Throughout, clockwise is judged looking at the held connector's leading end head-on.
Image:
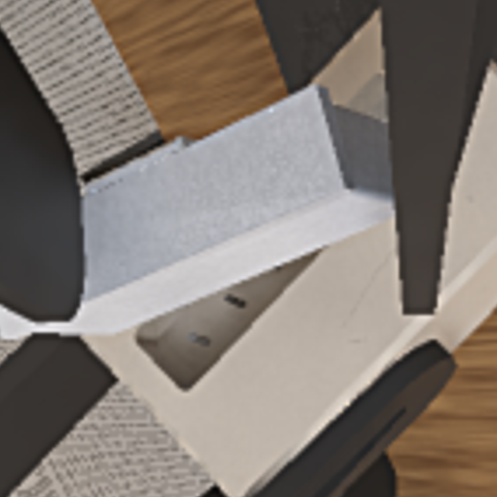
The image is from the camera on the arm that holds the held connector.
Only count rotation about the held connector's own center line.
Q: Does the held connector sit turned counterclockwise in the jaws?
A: No
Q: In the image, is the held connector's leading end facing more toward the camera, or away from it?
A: Away
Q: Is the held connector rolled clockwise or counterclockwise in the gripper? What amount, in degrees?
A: 16° clockwise
